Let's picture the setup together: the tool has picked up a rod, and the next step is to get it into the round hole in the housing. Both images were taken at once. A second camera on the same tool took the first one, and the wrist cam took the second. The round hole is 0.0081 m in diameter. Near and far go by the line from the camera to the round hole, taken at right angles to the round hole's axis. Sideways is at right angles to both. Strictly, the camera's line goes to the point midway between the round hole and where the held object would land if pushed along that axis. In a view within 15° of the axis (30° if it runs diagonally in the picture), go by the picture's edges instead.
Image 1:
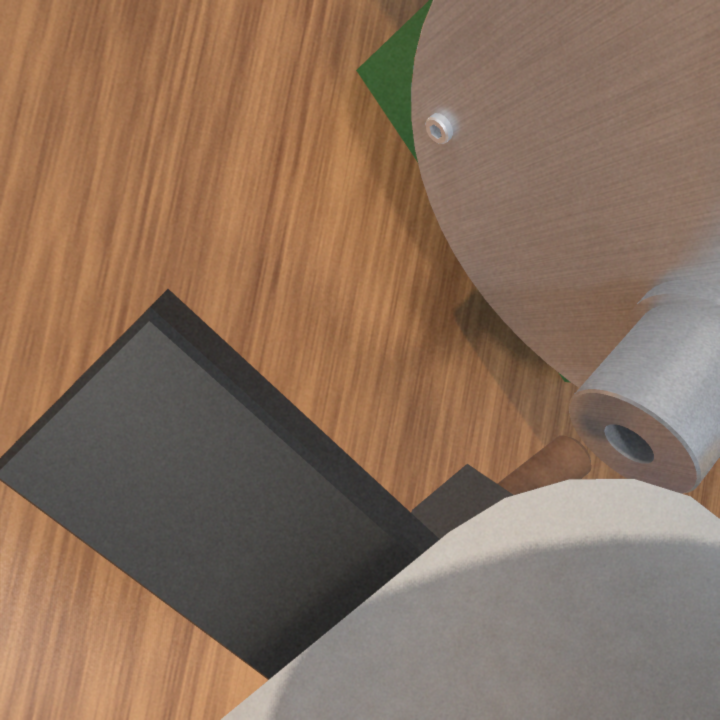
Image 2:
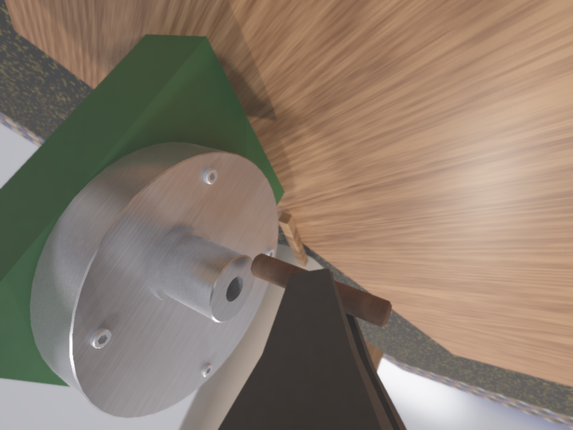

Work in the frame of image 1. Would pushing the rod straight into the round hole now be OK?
No. Swing the rod's rear end 9 deg right and 3 deg farther from the camera, pivoting on its tip. Move the rod 5.1 mm right and 7.9 mm closer to the camera. Then push it straight in.

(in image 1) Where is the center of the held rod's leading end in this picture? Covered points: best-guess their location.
(577, 451)

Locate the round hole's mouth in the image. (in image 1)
(628, 444)

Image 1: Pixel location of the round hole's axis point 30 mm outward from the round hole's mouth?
(505, 595)

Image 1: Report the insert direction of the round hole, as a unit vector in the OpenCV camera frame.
[0.69, -0.65, 0.31]

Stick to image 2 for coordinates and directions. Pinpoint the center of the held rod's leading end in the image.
(255, 263)

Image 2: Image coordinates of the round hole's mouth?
(234, 288)

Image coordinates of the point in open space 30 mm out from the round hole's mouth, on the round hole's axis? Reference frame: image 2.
(323, 330)

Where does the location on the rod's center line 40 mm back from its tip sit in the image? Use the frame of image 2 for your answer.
(383, 313)

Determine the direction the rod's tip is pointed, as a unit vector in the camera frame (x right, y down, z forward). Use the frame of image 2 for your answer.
[-0.91, -0.30, 0.30]

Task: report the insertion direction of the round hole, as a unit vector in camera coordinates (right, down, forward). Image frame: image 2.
[-0.85, -0.27, 0.46]

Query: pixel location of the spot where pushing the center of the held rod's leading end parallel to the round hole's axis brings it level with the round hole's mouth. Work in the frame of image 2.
(248, 260)

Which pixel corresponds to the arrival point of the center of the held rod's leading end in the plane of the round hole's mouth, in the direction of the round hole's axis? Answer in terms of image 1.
(586, 440)
